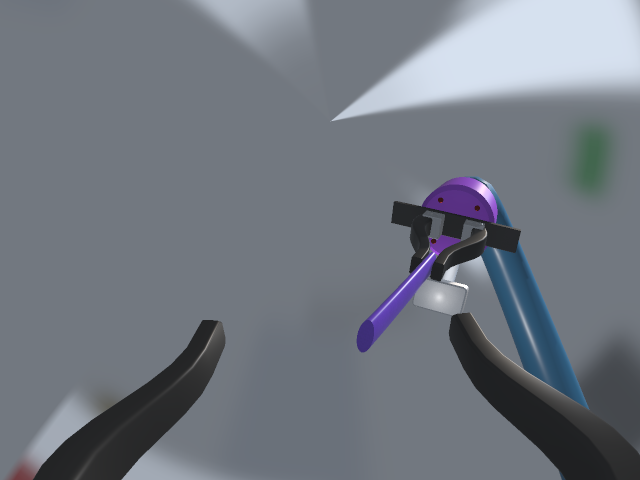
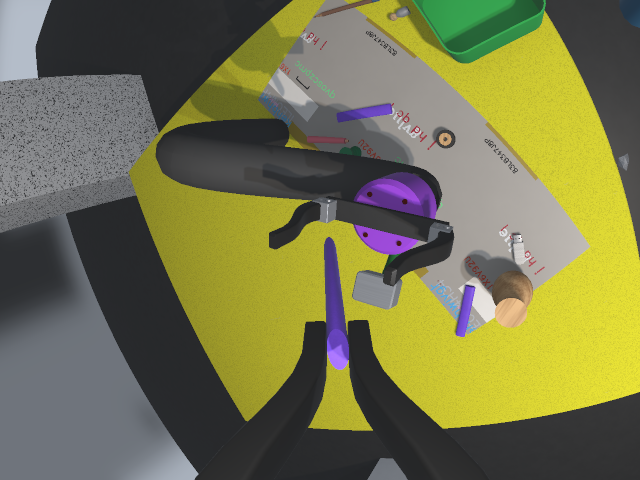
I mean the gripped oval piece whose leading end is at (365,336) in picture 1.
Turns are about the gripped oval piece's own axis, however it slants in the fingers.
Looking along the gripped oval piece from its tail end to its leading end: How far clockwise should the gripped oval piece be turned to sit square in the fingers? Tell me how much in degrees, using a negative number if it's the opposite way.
4

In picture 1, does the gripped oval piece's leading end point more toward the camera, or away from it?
toward

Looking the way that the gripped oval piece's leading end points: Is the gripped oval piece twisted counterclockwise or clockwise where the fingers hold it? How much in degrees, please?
counterclockwise, 4 deg
